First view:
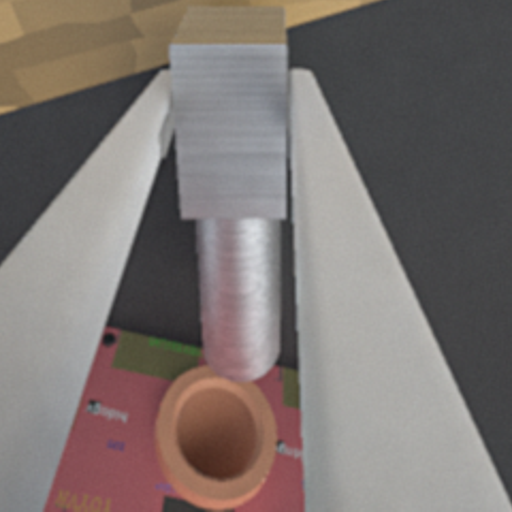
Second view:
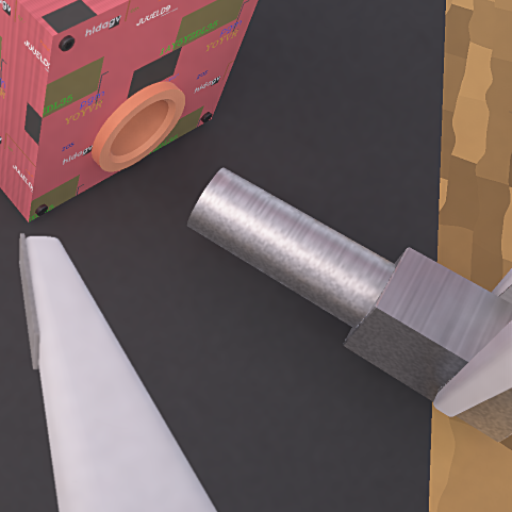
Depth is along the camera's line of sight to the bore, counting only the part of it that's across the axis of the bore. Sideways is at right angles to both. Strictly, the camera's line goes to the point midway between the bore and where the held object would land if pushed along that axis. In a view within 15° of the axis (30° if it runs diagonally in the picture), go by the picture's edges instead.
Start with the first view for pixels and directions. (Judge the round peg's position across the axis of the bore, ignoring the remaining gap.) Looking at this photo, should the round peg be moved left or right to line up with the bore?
It should be moved right.
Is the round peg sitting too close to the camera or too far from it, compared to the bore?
Too far
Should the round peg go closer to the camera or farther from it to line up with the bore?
Closer
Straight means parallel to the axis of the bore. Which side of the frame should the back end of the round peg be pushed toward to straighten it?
Right
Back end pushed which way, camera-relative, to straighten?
Away from the camera.
